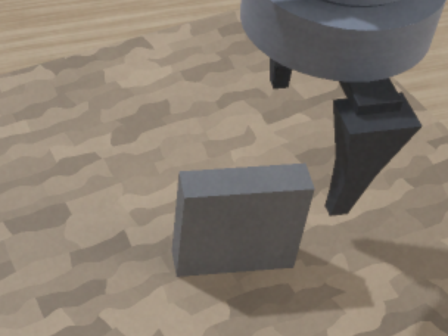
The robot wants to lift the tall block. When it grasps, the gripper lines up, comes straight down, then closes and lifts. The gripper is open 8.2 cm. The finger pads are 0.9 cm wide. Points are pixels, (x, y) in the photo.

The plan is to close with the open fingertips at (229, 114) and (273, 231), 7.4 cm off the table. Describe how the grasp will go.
The fingers miss it, and close on air.
